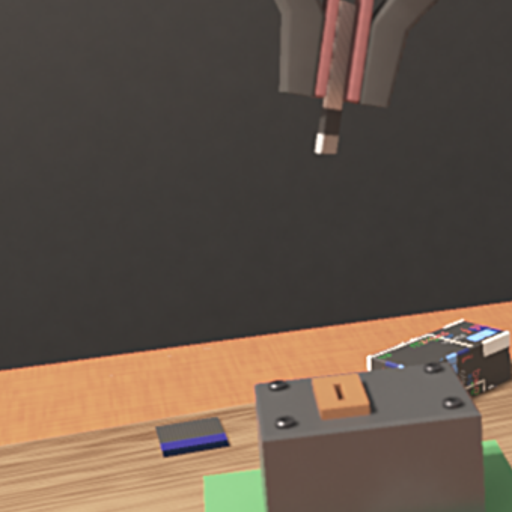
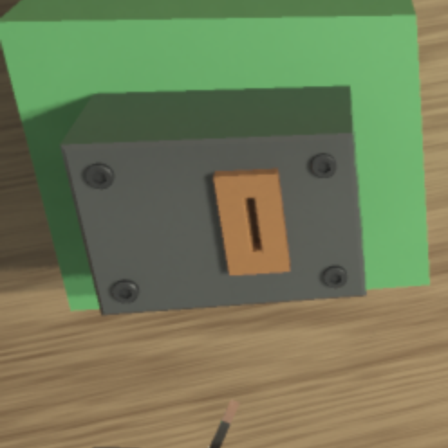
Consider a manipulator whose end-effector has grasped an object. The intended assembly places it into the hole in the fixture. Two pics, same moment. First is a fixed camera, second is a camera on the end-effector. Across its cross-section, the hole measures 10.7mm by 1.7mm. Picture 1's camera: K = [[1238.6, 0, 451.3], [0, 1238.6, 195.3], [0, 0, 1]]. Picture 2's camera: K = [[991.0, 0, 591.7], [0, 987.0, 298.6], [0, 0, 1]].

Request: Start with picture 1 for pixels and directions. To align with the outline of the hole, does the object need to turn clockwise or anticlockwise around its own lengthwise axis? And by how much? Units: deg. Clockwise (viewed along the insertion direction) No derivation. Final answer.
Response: Anticlockwise, 26 deg

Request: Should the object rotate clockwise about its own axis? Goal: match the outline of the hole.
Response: No

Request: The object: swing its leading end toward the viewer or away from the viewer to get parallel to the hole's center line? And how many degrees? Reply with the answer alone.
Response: Away, 9 deg

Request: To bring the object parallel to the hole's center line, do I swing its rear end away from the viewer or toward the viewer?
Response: Toward

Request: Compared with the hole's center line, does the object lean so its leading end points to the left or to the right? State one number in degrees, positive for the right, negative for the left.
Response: -12

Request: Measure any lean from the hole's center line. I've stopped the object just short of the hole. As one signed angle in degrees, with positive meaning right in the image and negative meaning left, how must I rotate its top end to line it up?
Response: -12°

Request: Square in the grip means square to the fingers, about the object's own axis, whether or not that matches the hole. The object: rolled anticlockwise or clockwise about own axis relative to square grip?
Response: Clockwise

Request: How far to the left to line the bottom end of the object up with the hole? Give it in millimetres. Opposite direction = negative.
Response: 0.2

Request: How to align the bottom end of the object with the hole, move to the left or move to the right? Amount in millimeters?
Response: Left, 0.2 mm

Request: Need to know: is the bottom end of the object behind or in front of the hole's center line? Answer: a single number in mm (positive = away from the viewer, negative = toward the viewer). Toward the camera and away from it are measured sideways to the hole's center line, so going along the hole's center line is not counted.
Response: 4.5

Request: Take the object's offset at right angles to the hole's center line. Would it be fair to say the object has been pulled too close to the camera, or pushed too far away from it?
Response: pushed
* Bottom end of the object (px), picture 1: (325, 153)
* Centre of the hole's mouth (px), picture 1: (339, 390)
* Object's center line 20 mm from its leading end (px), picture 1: (338, 63)
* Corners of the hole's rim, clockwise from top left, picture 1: (333, 382), (340, 382), (346, 398), (339, 399)
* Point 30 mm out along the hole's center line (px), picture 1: (331, 264)
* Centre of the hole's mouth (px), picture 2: (252, 225)
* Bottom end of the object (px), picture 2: (224, 425)
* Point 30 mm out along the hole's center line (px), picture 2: (239, 307)
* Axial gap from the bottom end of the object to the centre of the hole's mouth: 54.5 mm
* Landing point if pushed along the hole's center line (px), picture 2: (252, 248)
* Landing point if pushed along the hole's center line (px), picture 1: (340, 383)
